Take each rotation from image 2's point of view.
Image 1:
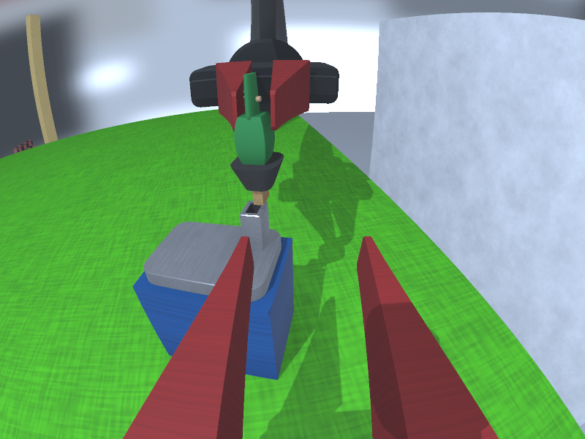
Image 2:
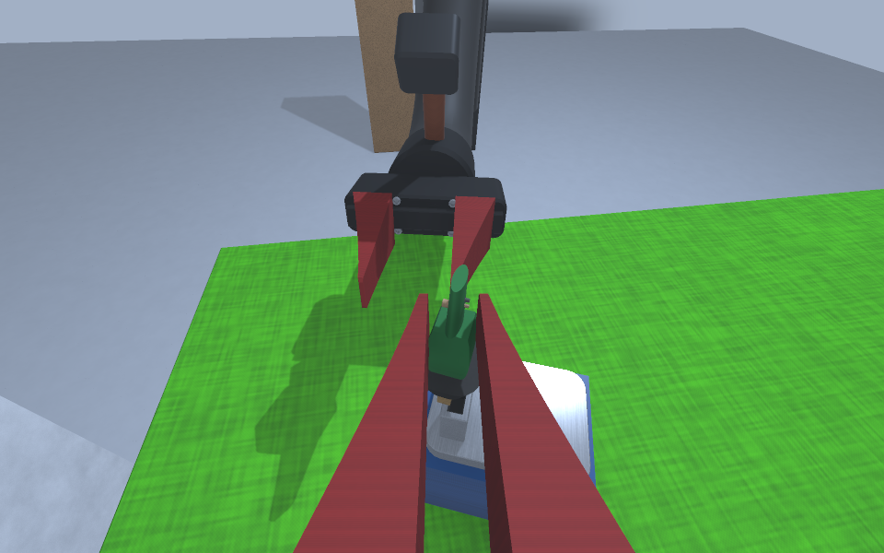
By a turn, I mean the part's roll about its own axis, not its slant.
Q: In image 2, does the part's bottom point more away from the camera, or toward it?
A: Away
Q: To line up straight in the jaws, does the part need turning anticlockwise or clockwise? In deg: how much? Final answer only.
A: Anticlockwise, 16°
